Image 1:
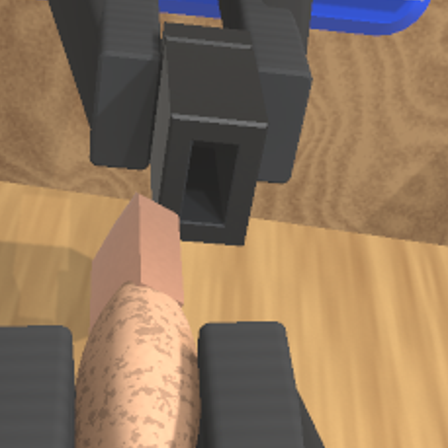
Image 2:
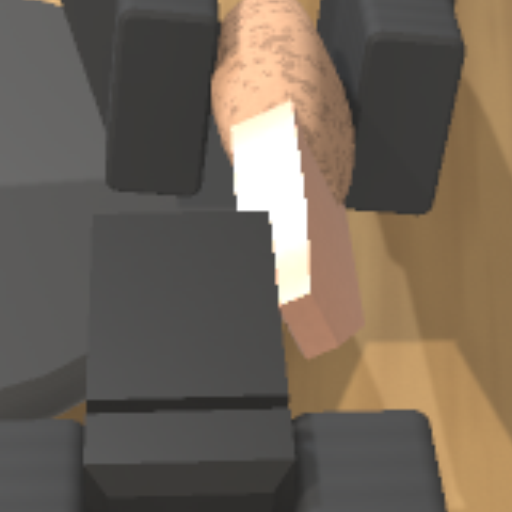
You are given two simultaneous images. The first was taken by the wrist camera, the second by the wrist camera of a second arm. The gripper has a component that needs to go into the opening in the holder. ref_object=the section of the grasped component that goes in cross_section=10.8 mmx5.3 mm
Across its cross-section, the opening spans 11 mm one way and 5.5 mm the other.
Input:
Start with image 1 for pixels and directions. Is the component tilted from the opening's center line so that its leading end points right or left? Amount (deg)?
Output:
0°
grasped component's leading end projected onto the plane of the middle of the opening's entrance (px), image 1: (133, 199)
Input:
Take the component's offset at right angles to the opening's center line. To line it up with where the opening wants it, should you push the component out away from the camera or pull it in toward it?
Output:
Pull in
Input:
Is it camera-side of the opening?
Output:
No.
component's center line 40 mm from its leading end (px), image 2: (277, 72)
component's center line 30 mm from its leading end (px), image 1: (136, 371)
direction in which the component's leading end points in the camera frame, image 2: [0.03, 0.64, -0.77]
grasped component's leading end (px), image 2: (308, 326)
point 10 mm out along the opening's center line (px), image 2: (181, 241)
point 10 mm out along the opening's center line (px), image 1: (213, 228)
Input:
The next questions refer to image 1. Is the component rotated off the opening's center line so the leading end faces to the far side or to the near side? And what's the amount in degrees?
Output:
near side, 1°
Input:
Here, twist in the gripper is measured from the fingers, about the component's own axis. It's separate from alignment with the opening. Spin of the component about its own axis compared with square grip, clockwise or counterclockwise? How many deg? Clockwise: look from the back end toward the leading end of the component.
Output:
clockwise, 32°
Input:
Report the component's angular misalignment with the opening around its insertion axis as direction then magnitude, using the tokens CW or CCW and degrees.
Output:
CW 25
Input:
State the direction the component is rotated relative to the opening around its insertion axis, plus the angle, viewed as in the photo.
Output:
clockwise, 25°
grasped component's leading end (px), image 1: (134, 212)
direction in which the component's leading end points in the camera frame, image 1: [-0.02, -0.68, 0.74]
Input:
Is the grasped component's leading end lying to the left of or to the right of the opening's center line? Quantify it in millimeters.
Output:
left, 9 mm
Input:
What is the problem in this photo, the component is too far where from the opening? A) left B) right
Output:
A
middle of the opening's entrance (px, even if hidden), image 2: (184, 318)
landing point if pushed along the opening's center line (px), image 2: (311, 351)
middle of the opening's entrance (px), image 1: (208, 184)
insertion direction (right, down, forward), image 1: [-0.02, -0.67, 0.74]
